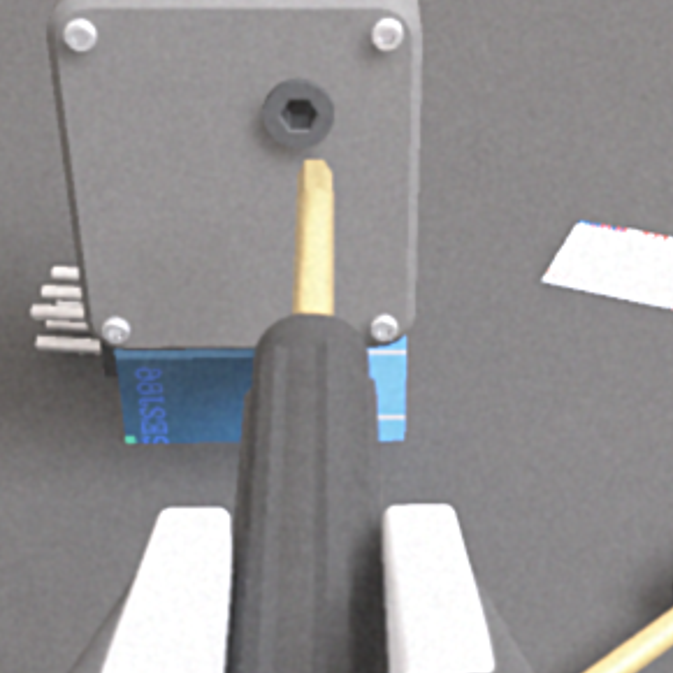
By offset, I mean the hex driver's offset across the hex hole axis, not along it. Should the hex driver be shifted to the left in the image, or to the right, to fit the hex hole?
It should be shifted to the left.
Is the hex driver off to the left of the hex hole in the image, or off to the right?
It's off to the right.
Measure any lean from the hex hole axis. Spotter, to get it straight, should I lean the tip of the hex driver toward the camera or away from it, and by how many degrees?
Toward the camera, 2°
